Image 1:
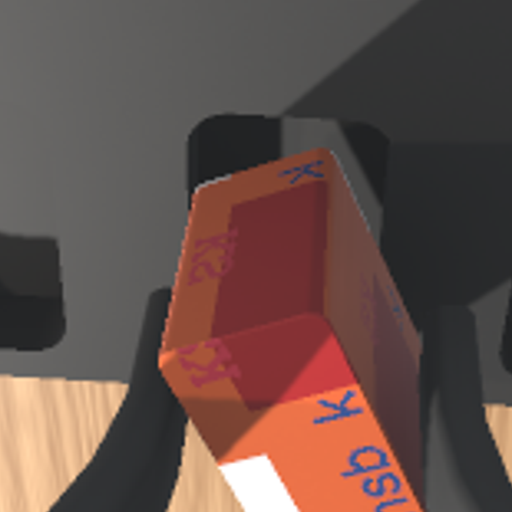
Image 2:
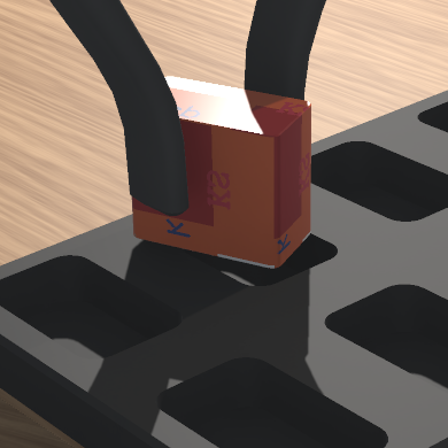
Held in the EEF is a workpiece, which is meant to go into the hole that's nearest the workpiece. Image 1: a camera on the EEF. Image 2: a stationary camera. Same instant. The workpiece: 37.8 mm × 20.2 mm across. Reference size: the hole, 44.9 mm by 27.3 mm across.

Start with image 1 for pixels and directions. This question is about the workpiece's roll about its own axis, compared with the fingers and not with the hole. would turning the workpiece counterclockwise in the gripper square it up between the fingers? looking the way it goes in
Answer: no
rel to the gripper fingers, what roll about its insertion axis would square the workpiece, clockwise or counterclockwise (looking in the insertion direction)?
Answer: clockwise
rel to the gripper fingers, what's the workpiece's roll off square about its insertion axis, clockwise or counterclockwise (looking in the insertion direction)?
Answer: counterclockwise
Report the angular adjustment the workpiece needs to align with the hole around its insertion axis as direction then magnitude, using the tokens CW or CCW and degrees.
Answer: CW 24
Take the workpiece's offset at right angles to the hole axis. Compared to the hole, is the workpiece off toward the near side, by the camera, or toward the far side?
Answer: Toward the far side, 1.9 mm.
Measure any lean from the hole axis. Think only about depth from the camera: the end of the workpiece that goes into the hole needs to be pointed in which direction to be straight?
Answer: Toward the camera
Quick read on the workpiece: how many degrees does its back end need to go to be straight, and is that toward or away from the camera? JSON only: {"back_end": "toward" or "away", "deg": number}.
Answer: {"back_end": "away", "deg": 2}
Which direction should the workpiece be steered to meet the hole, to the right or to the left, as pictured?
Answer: It should be steered to the left.
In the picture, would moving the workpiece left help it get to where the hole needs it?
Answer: Yes
